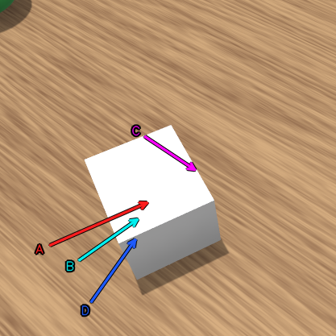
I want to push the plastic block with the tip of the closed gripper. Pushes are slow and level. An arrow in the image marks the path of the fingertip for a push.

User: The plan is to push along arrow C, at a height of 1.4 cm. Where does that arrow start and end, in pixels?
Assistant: From (145, 136) to (194, 169)

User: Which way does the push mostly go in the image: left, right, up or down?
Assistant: right

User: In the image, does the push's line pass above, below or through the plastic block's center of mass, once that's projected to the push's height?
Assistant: Above it

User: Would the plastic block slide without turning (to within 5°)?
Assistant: No.
